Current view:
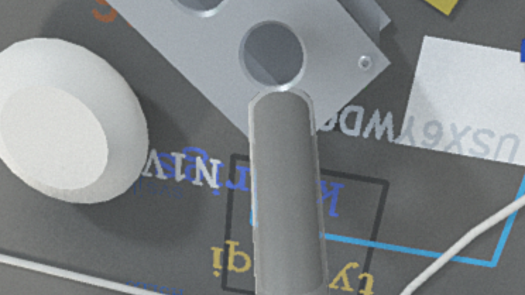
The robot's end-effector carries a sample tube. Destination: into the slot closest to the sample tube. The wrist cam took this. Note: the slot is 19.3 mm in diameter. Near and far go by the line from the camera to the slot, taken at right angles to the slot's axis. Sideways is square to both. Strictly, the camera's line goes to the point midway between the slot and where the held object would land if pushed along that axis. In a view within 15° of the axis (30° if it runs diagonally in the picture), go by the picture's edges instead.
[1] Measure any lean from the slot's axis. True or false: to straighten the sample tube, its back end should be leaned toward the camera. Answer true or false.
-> true
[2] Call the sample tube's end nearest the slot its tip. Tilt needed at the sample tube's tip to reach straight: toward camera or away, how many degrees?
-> Away, 23°
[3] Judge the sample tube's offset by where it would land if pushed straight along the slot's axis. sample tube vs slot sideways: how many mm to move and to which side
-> 7 mm, left
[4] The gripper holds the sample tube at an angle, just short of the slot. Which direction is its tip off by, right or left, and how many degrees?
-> Left, 18 degrees
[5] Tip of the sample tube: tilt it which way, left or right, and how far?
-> 18° to the right
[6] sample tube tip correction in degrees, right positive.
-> 18
